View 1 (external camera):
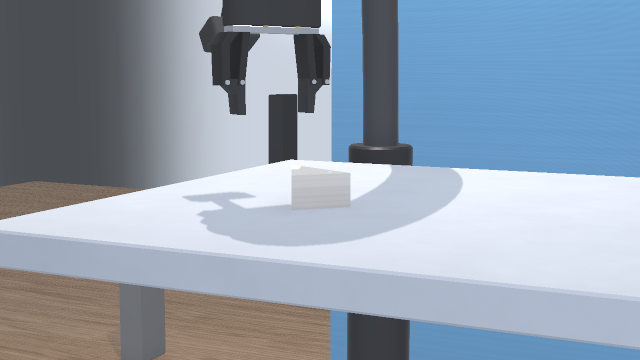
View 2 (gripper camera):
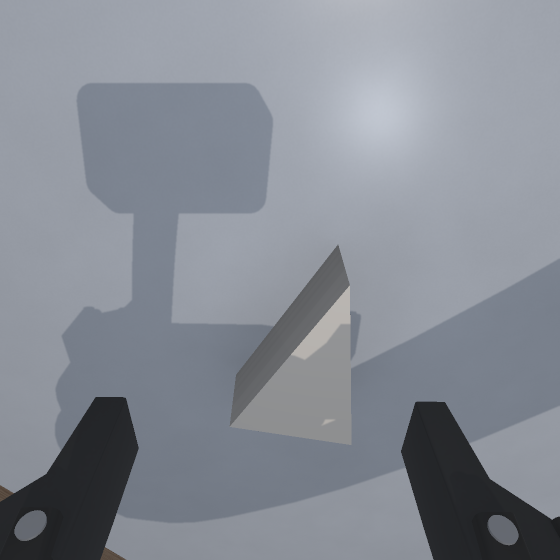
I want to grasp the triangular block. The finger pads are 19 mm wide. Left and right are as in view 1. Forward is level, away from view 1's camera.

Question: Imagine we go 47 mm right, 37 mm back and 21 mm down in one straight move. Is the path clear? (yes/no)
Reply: yes
